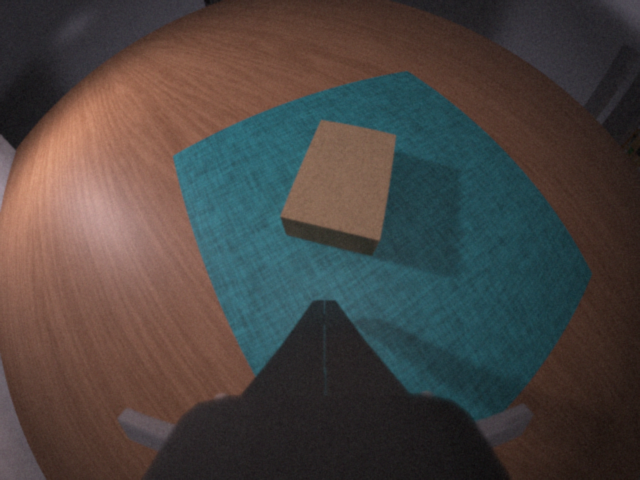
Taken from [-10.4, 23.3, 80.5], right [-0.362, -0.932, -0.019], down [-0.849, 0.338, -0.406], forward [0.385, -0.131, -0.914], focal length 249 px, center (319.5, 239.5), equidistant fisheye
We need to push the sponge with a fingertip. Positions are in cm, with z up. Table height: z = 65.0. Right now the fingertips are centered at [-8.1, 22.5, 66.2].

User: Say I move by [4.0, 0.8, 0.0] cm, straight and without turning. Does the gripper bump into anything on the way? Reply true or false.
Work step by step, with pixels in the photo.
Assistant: Path of the gripper's tip: [324, 302] to [289, 248]
Height above the table: 1.2 cm to 1.2 cm
Nothing is in the way.
Answer: false
